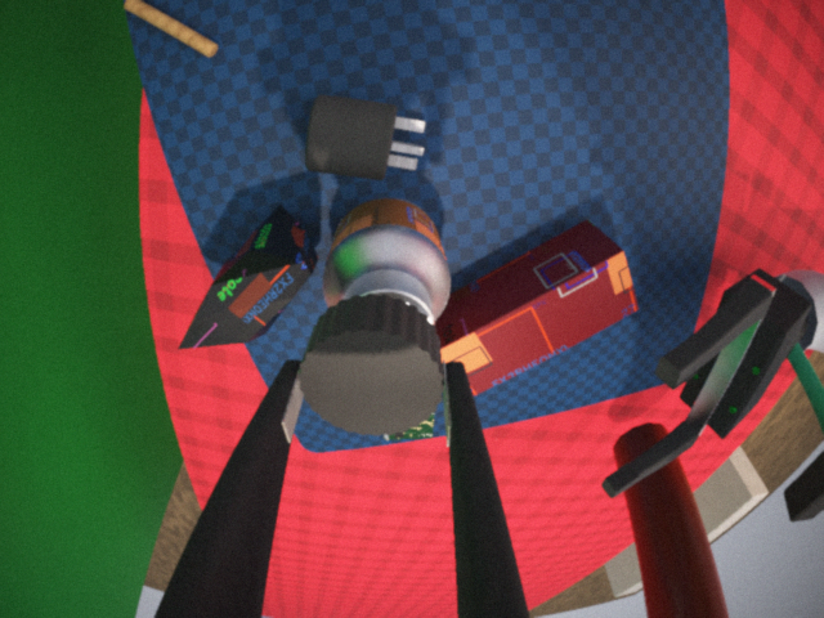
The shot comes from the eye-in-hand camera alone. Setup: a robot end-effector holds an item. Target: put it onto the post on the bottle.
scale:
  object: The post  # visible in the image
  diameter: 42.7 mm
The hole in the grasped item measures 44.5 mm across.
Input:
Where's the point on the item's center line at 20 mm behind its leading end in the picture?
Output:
(370, 386)
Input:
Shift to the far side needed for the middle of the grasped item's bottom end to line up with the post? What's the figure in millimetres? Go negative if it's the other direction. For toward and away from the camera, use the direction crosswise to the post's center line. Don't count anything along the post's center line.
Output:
8.2
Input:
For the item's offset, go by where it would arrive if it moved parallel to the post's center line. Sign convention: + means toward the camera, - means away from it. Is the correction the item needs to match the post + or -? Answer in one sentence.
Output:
The correction is -.
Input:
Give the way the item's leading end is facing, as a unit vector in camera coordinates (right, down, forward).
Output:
[0.00, -0.54, 0.84]
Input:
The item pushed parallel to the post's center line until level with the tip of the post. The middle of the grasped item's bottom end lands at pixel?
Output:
(376, 316)
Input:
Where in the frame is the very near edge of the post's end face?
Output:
(387, 292)
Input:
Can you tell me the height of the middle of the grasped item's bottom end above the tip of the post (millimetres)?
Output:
22.8 mm
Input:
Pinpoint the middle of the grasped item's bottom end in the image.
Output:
(375, 350)
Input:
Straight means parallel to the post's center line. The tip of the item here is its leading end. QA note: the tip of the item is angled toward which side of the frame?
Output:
Right
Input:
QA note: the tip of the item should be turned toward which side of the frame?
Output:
Left
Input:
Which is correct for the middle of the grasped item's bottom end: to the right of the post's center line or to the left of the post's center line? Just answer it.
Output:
Left
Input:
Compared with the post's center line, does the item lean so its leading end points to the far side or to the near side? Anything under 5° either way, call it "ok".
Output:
ok
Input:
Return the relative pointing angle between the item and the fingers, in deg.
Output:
0.0°
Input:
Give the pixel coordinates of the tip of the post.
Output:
(386, 332)
